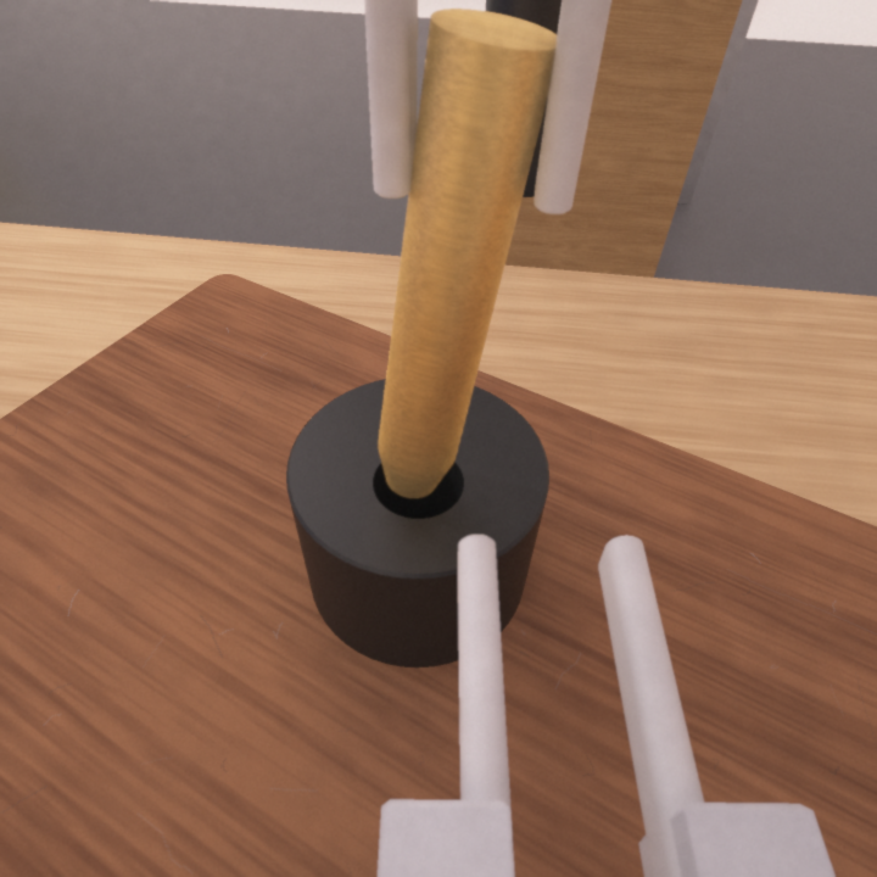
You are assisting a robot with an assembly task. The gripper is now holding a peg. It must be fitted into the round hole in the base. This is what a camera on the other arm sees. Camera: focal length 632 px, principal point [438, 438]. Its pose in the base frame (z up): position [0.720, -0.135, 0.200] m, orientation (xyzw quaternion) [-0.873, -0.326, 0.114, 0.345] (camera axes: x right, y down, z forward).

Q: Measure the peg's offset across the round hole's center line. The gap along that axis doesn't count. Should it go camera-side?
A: No.

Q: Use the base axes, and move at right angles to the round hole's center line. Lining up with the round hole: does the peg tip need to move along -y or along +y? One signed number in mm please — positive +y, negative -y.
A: 2.0

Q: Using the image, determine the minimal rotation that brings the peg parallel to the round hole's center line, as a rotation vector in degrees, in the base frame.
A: [6, -4, 0]

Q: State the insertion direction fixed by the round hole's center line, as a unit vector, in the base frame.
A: [0.00, 0.00, -1.00]

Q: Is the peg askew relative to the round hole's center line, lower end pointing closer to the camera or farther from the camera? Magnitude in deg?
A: Closer, 2°

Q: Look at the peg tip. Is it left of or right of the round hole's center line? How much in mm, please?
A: Left, 1.9 mm

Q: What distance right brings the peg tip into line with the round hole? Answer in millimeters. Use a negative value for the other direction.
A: 1.9

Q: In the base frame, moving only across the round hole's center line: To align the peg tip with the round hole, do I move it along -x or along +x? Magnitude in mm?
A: +x, 0.8 mm

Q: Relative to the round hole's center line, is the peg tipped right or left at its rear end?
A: Right
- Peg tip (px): [411, 478]
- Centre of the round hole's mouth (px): [418, 481]
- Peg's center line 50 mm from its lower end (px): [438, 336]
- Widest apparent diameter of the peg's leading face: 51 px
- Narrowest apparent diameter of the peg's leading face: 38 px
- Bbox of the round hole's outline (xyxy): [372, 447, 463, 518]
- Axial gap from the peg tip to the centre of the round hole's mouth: 2.6 mm
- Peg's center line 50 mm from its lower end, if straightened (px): [410, 339]
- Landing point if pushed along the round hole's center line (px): [411, 484]
